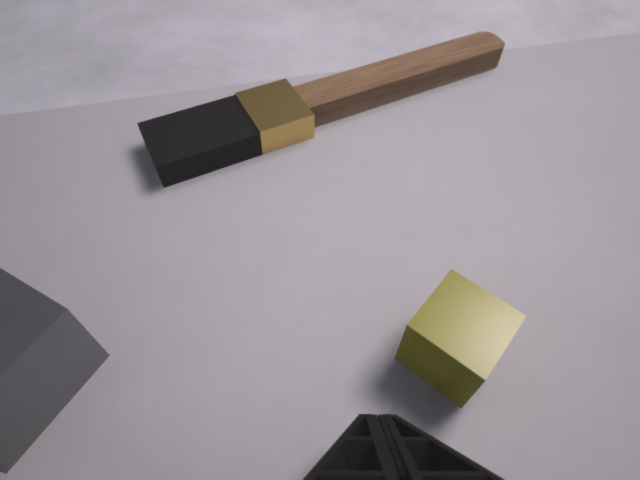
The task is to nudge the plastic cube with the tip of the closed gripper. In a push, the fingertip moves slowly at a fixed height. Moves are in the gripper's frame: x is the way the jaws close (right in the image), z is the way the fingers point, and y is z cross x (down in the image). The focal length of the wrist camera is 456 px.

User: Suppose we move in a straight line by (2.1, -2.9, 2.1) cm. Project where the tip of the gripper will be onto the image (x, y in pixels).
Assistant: (434, 313)

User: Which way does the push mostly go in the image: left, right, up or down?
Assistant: up

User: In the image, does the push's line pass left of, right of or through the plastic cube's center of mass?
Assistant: Left of it

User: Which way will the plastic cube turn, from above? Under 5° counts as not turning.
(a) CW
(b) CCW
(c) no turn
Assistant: a
